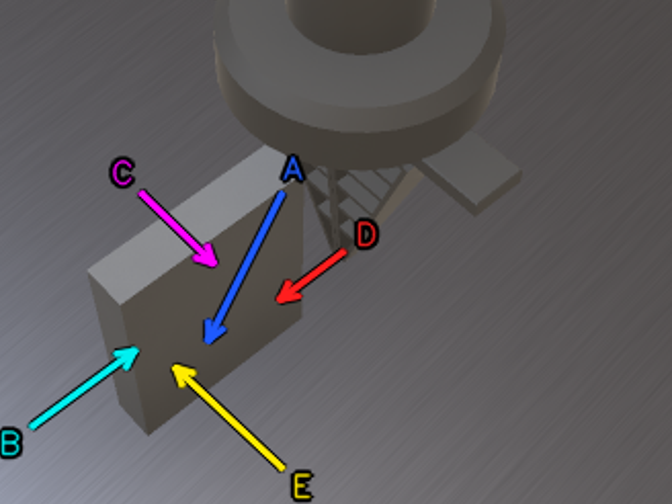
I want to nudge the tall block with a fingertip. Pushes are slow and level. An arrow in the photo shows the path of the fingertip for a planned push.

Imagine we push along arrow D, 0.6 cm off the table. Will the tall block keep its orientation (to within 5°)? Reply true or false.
true

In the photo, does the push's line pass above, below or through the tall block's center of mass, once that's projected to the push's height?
Through it

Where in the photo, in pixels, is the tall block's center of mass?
(205, 296)

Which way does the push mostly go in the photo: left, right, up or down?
left

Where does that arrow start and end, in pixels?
From (343, 251) to (280, 299)
